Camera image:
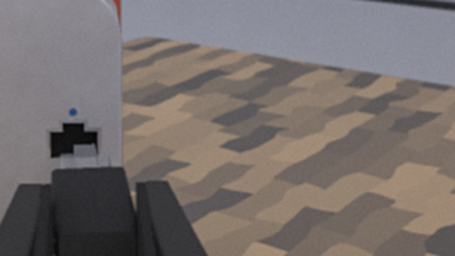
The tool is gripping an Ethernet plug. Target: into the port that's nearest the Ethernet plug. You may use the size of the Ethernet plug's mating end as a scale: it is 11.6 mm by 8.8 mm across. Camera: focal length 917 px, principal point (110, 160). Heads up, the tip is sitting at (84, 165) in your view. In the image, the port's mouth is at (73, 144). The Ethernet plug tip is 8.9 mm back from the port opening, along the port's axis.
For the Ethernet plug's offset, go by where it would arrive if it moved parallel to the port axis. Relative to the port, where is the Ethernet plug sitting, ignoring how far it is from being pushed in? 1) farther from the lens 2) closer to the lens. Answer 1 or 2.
1
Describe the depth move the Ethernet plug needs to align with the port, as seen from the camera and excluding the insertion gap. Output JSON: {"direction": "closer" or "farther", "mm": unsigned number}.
{"direction": "closer", "mm": 2.2}
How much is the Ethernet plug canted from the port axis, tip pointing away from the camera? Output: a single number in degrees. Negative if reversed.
-1
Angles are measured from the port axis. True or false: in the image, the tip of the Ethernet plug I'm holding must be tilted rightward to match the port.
True
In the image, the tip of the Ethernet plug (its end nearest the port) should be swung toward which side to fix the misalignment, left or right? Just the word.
right
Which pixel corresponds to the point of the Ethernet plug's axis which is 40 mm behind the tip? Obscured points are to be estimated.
(95, 241)
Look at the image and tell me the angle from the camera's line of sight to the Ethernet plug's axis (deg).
23°
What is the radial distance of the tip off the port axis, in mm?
3.6 mm
